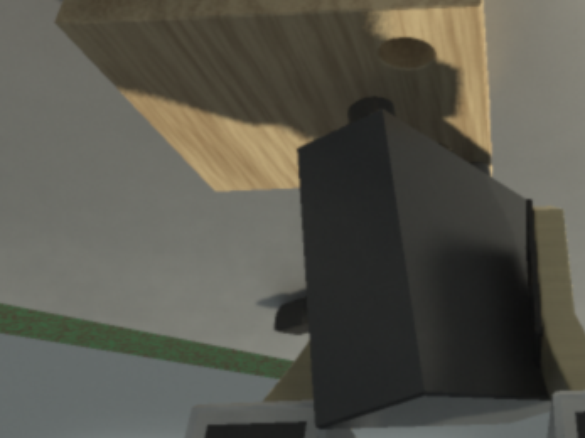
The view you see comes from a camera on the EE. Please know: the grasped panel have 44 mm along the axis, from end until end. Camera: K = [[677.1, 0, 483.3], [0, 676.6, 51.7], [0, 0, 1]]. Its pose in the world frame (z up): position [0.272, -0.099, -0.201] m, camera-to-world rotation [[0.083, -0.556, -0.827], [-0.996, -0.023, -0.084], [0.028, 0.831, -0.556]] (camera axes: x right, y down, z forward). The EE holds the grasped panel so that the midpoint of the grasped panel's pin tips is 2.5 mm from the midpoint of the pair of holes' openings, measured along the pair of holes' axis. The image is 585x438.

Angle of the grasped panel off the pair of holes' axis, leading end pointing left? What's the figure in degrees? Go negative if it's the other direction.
10
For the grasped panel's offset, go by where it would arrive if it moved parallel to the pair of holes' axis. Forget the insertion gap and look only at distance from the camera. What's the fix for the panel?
Move it toward the camera.
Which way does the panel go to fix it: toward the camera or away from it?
Toward the camera, 7.0 mm.
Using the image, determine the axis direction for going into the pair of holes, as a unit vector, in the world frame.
[0.00, 0.00, -1.00]
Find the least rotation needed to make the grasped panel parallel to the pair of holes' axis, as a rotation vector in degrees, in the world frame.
[-10, -1, 0]
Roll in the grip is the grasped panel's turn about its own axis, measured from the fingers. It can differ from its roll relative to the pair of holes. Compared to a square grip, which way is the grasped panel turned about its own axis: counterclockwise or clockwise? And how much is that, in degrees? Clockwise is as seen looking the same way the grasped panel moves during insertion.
25° counterclockwise
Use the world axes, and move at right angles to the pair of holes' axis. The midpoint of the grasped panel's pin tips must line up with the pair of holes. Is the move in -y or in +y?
+y
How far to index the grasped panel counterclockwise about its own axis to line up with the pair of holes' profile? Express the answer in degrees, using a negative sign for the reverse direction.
-25
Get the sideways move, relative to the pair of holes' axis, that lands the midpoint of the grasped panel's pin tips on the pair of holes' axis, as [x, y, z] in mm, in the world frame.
[7.0, 1.3, 0.0]
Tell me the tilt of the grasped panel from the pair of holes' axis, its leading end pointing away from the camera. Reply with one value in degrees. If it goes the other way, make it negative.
1
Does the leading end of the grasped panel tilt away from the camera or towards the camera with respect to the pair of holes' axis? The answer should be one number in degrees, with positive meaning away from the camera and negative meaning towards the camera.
1
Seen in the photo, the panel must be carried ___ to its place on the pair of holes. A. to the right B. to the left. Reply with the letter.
B
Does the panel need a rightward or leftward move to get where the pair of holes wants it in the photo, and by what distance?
Leftward, 1.3 mm
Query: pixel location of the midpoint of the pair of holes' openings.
(419,109)
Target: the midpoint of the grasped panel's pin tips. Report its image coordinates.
(426,141)
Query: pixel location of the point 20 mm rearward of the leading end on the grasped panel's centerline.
(446,249)
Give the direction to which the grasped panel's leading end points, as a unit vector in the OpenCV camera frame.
[-0.21, -0.81, 0.55]
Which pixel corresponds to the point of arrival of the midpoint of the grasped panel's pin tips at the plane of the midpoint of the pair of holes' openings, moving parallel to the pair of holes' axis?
(426,128)
